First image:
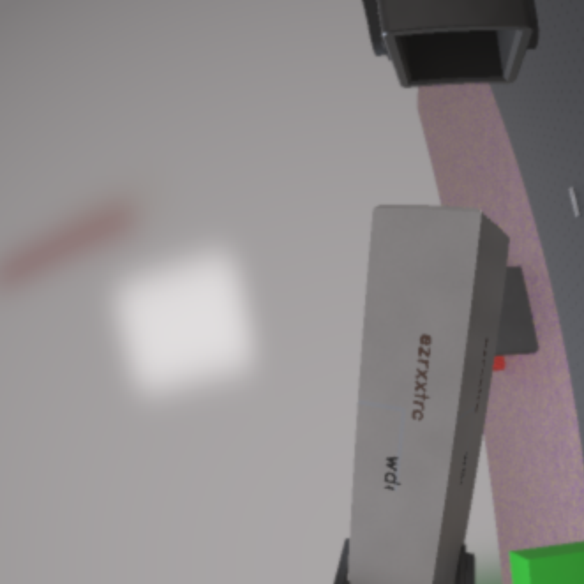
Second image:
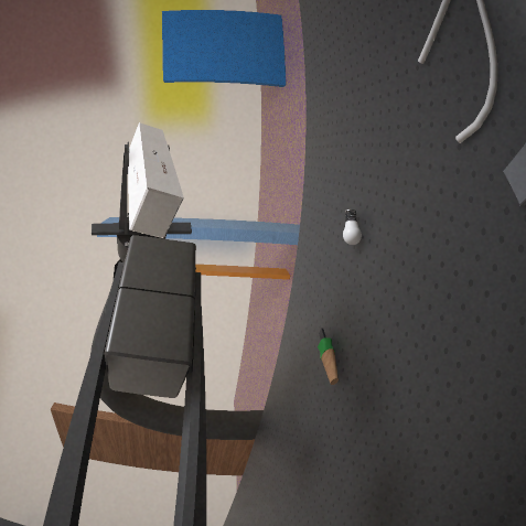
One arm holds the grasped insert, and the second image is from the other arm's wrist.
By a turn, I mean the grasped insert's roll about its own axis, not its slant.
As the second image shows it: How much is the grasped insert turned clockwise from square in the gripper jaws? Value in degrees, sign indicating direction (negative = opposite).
+18
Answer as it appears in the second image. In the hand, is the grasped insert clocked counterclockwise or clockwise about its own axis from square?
Clockwise
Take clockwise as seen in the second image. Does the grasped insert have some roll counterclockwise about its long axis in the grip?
No
